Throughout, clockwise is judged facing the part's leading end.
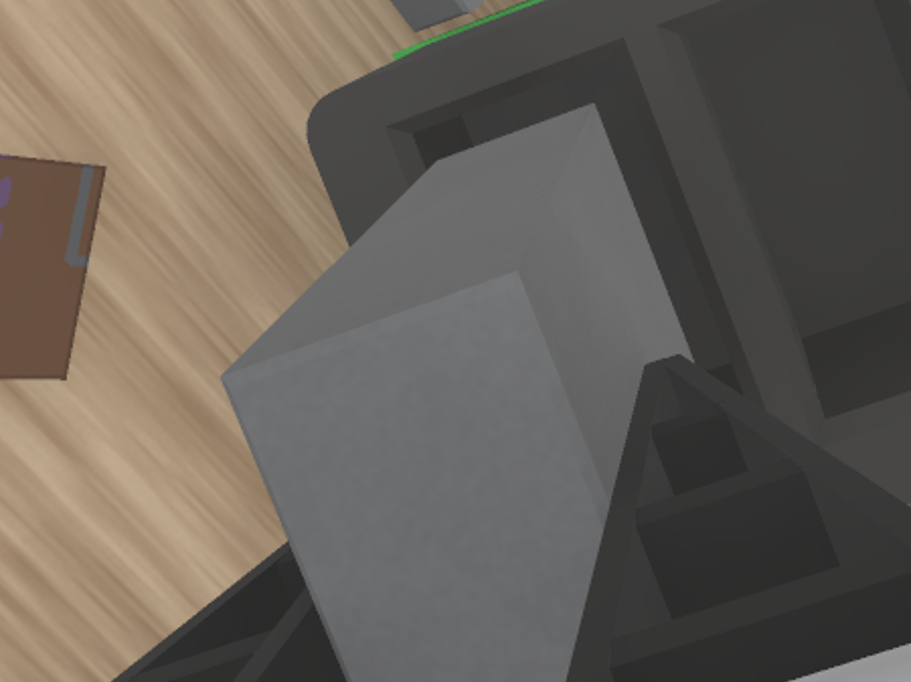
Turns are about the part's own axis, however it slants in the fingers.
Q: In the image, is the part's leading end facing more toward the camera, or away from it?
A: Away
